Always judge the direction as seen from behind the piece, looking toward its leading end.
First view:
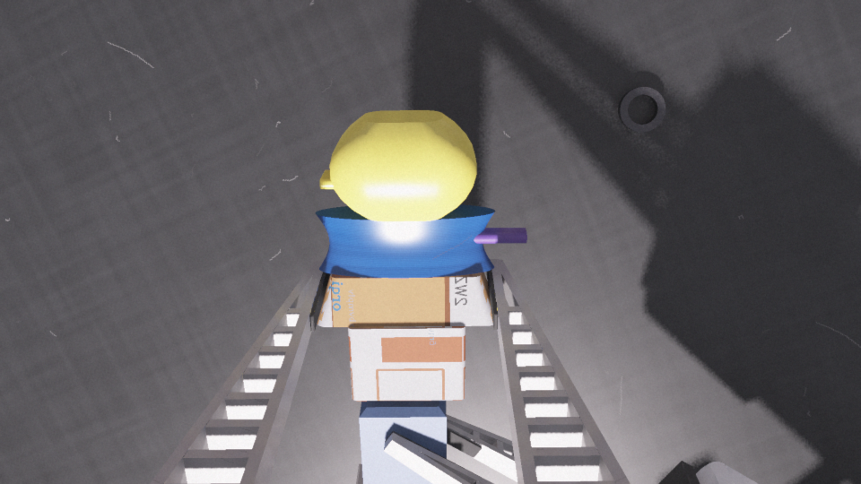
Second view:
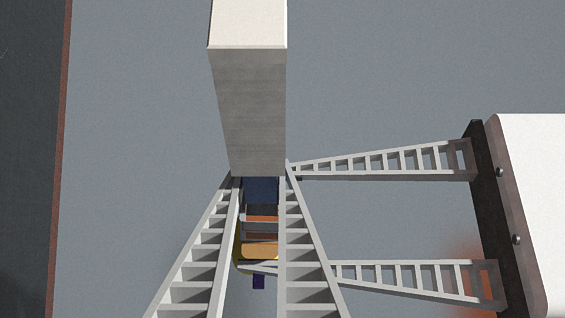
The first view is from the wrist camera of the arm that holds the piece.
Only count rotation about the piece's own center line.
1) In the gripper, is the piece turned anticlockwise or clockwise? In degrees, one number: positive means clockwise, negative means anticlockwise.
0
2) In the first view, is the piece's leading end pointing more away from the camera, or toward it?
Away
